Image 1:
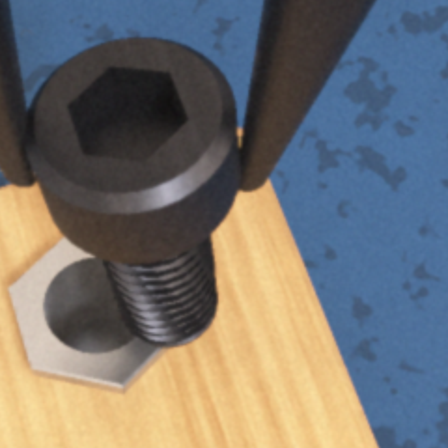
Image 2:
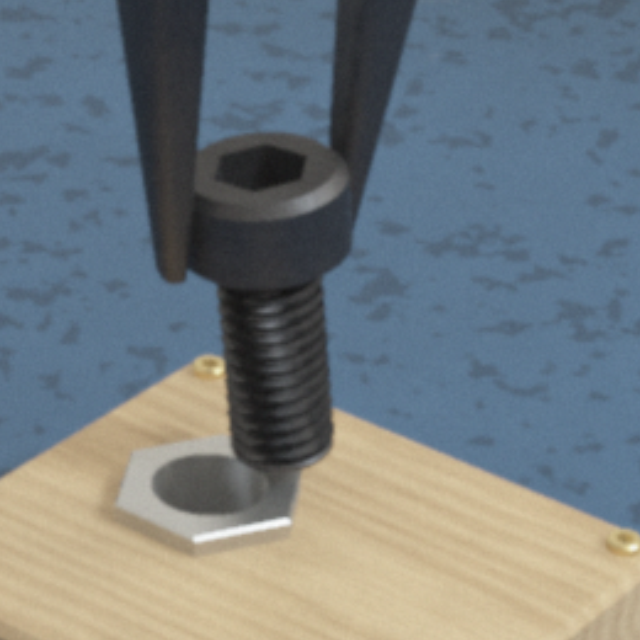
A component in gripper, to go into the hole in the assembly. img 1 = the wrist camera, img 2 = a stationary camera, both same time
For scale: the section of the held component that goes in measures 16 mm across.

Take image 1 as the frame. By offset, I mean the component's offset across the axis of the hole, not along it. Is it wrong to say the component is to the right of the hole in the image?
No

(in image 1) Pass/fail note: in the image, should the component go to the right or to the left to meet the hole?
To the left

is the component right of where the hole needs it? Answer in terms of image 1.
yes

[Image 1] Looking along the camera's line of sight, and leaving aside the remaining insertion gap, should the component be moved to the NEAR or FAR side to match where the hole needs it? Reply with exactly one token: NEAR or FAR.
FAR

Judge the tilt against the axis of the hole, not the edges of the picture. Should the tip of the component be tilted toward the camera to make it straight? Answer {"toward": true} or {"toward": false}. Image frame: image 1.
{"toward": false}

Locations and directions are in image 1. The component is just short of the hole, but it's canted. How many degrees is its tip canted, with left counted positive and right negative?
-6°

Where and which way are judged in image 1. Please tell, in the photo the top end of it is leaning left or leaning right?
left

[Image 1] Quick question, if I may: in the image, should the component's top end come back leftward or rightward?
It should come back 6° rightward.
